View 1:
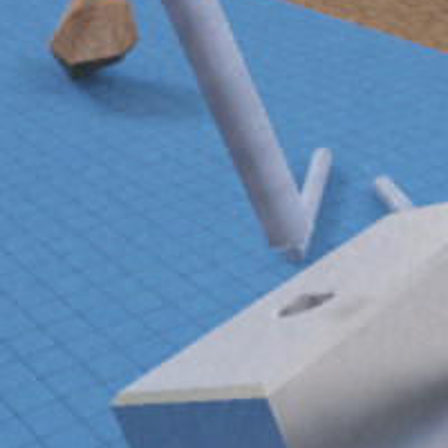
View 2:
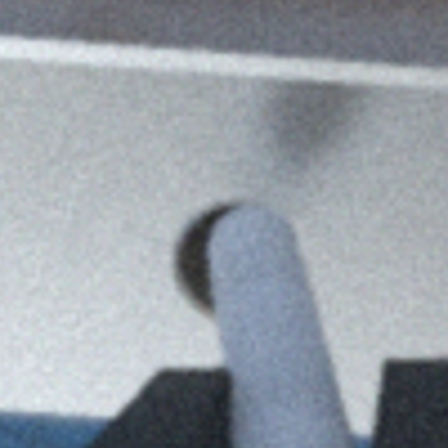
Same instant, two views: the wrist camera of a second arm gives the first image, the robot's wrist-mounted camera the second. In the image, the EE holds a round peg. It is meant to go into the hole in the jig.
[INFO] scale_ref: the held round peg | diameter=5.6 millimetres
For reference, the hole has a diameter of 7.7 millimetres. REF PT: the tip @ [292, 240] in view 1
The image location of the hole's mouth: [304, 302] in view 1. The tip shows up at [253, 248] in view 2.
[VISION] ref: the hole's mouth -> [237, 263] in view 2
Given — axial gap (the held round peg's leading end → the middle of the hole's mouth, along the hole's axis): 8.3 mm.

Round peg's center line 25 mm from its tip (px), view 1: [204, 35]
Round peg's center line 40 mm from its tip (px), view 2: [289, 429]
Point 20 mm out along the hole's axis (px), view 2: [209, 351]
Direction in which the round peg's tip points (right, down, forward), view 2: [-0.14, -0.26, 0.96]
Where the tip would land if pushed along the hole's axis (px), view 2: [263, 216]
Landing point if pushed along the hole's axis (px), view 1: [316, 305]
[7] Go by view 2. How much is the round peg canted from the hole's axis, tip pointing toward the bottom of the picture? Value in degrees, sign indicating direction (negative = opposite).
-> 2
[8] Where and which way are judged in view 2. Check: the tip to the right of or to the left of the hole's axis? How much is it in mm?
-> Right, 1.8 mm
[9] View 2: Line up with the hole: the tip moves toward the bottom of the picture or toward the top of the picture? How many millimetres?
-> Down, 3.1 mm
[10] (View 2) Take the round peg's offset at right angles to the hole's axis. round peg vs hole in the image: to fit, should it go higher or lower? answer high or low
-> low
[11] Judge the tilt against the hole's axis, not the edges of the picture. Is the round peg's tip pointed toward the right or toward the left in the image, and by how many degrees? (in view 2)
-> Toward the left, 7°
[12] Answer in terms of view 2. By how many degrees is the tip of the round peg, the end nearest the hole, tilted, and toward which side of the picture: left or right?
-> 7° to the left
